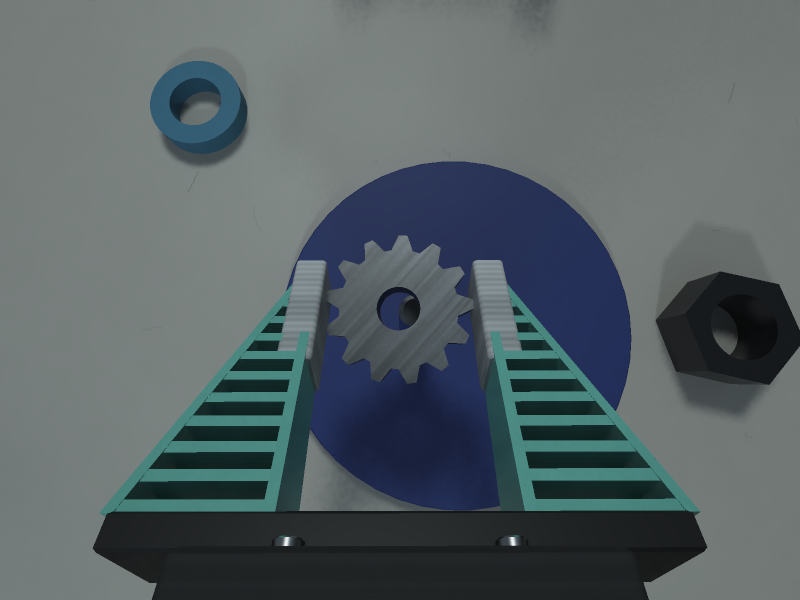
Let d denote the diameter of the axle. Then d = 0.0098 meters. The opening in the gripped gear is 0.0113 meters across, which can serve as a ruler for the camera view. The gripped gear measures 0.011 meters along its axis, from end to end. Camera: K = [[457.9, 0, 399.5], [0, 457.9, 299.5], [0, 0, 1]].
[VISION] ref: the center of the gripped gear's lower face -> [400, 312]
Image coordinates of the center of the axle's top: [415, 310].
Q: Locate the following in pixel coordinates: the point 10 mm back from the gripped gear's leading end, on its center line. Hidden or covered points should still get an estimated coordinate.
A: [398, 308]

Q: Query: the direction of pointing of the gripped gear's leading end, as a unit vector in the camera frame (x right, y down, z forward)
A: [0.05, 0.11, 0.99]

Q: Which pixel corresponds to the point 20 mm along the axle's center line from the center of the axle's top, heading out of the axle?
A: [417, 299]

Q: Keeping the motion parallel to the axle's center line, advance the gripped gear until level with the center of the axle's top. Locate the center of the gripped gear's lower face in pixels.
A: [400, 315]

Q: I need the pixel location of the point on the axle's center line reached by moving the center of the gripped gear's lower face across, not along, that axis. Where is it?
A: [416, 306]

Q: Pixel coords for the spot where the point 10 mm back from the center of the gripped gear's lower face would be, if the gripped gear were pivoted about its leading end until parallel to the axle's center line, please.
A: [400, 306]

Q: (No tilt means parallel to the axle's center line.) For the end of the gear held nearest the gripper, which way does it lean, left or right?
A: left

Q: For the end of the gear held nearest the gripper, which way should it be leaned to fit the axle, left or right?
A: right

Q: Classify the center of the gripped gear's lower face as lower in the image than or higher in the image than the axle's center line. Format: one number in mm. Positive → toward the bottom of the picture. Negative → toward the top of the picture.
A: 2

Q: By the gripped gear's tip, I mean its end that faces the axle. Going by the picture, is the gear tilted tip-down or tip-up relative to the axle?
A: tip-up
